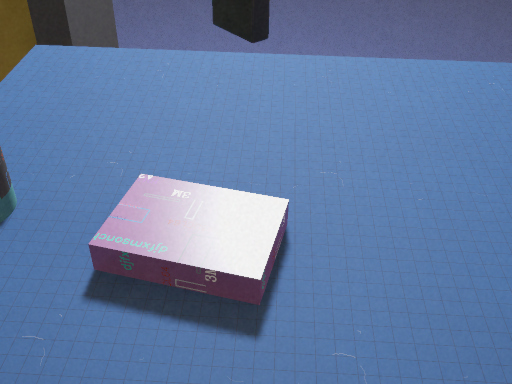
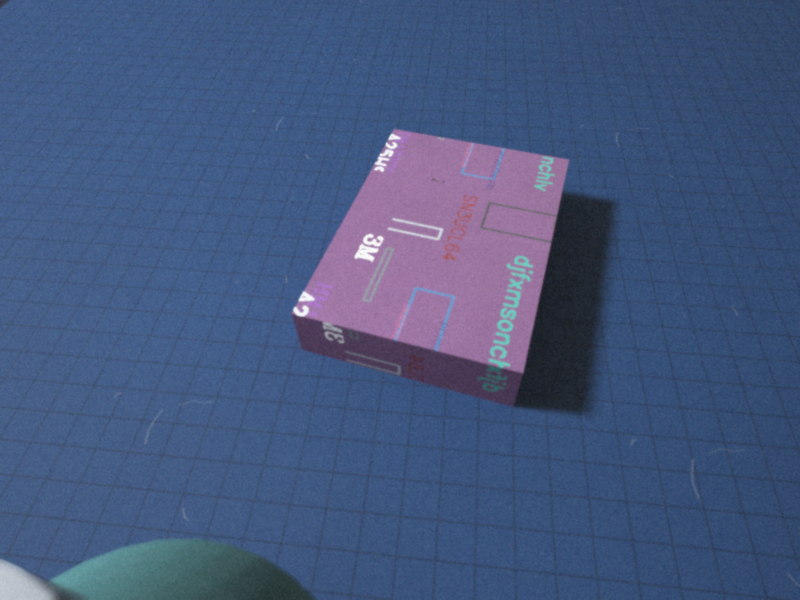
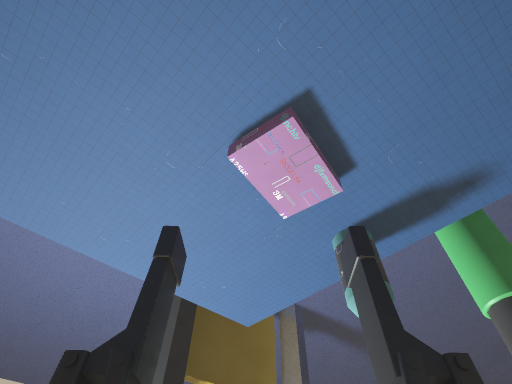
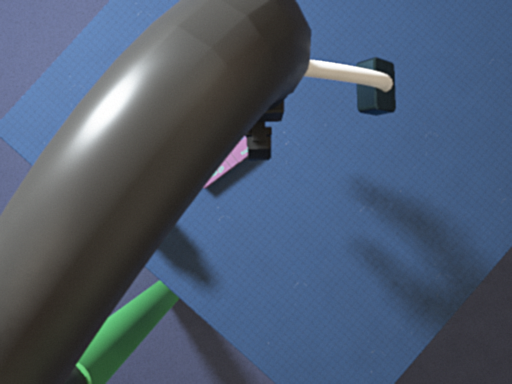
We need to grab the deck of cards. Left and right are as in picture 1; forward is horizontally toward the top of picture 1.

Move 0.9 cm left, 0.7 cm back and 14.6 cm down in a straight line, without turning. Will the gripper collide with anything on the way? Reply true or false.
false
